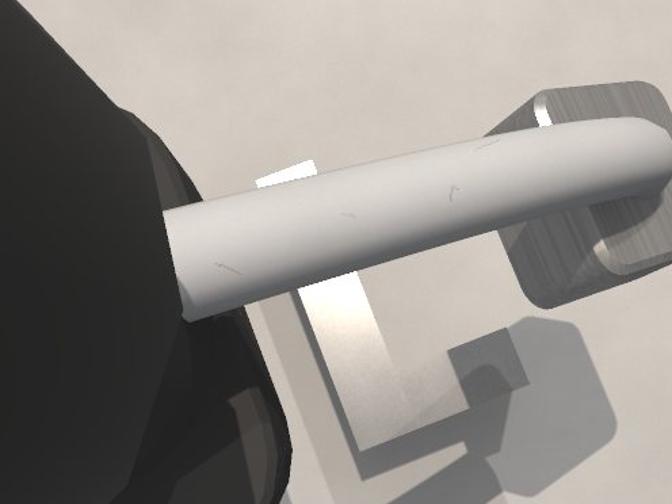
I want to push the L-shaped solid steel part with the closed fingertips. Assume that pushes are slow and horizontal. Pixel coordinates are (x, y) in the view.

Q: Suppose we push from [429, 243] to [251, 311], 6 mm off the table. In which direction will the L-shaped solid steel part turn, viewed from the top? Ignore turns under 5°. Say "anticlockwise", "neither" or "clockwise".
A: anticlockwise
